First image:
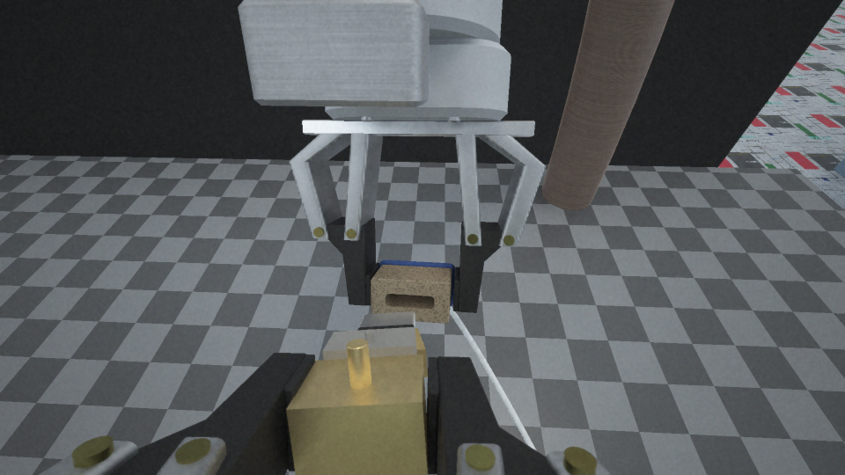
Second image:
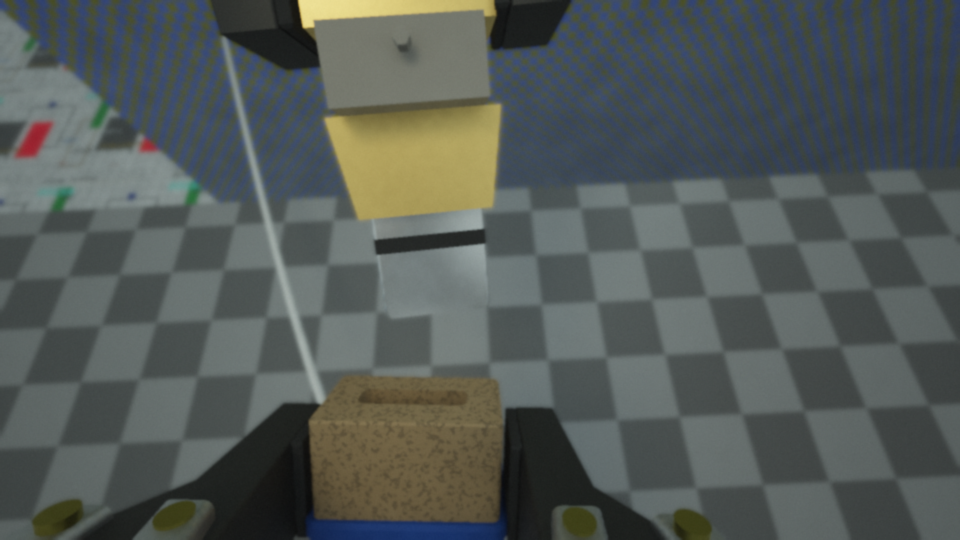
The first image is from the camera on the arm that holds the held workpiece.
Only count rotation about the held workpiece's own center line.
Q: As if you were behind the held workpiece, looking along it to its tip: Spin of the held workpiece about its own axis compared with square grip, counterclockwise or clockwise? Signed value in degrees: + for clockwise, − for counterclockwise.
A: -5
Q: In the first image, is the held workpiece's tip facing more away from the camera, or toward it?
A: Away
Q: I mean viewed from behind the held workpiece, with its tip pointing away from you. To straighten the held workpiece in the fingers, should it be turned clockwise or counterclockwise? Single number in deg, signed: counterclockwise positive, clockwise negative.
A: -5
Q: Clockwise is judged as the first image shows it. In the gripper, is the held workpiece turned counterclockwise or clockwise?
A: Counterclockwise
